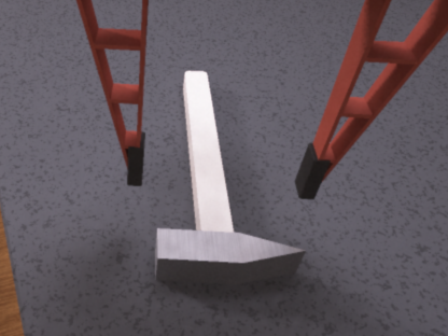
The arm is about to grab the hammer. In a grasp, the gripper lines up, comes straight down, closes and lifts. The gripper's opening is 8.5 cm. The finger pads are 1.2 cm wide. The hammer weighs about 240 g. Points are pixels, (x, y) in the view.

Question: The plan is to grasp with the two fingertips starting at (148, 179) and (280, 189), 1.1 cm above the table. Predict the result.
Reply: It's held firmly, and lifts cleanly.
